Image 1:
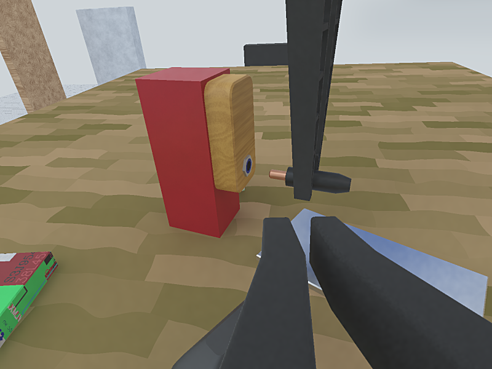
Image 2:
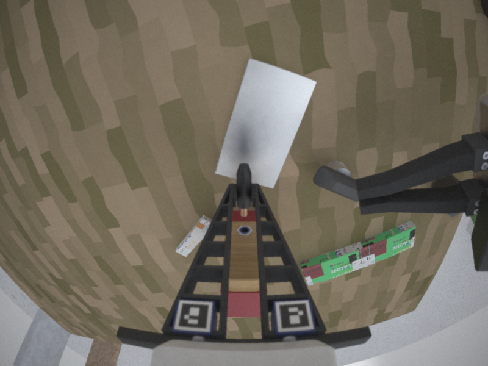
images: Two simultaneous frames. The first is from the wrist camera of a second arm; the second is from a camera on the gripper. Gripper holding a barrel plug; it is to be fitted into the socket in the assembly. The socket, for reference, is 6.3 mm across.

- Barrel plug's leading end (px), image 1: (269, 173)
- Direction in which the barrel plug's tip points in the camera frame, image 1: [-0.93, -0.15, 0.34]
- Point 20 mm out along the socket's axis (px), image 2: (244, 211)
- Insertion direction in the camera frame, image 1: [-0.93, -0.15, 0.34]
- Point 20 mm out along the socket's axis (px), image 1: (280, 170)
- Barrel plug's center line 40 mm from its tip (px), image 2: (243, 172)
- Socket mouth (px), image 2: (244, 230)
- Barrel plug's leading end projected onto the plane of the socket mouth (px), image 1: (249, 170)
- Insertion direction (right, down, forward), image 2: [0.00, 0.86, 0.52]
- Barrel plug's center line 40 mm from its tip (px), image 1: (338, 183)

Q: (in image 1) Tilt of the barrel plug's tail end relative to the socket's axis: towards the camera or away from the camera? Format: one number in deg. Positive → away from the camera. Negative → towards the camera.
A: 0

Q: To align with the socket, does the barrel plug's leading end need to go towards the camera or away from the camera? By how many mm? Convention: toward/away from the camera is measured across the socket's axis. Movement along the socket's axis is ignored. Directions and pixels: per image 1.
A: Towards, 2 mm

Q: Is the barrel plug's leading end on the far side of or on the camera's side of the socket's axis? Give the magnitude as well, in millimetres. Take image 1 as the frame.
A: Far side, 2 mm
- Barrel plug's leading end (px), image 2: (243, 215)
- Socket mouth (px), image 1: (248, 165)
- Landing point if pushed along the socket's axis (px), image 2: (243, 227)
